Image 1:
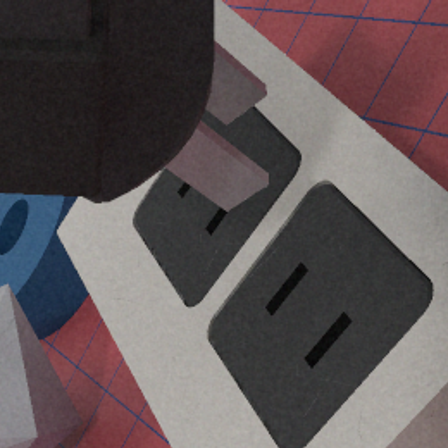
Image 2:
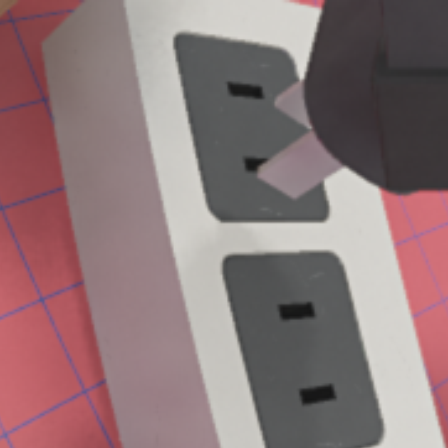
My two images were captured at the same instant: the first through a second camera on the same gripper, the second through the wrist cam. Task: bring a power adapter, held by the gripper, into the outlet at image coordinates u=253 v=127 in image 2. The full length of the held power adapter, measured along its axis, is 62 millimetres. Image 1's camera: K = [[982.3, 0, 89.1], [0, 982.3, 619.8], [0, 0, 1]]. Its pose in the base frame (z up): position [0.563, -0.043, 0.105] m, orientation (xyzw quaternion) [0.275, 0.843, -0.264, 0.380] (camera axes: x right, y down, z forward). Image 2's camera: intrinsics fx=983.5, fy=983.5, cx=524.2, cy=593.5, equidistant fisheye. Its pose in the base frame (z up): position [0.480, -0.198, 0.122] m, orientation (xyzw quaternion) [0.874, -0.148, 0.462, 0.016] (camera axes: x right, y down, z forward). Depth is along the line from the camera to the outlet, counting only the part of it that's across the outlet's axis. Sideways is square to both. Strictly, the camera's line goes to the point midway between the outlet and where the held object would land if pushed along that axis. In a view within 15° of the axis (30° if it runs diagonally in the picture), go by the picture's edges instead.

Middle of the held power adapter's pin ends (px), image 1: (248, 150)
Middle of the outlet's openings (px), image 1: (306, 313)
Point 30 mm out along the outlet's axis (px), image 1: (123, 199)
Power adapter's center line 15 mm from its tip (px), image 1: (159, 80)
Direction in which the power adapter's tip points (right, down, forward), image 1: [0.75, 0.21, 0.62]
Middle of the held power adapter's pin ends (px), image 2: (283, 148)
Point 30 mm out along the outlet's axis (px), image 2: (403, 39)
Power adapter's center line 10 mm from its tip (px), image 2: (334, 113)
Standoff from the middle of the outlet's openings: 14 mm
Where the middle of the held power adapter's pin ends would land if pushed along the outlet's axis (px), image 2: (216, 189)
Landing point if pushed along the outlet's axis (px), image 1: (326, 207)

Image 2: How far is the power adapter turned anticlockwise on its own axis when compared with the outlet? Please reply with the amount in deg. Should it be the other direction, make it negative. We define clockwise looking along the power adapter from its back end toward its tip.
-31

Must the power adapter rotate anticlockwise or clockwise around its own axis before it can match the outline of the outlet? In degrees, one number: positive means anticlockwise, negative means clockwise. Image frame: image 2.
31

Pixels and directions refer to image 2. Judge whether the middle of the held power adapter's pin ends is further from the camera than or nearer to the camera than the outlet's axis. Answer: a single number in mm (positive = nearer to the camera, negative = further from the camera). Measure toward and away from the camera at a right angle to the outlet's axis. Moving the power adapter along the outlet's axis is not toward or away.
14

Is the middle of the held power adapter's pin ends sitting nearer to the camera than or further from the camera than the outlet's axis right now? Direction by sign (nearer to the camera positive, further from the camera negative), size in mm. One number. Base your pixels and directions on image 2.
14

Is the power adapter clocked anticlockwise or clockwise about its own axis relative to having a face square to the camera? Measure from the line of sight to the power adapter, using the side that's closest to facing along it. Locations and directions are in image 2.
Anticlockwise

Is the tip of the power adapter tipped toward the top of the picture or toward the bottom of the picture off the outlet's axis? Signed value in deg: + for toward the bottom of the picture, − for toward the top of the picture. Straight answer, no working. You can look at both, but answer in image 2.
4

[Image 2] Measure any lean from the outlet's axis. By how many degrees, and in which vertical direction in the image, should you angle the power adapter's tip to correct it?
4° up

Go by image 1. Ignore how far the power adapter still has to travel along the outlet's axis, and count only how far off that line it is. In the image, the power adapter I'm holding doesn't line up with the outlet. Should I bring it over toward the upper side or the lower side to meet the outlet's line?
lower

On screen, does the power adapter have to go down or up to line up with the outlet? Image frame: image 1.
Down
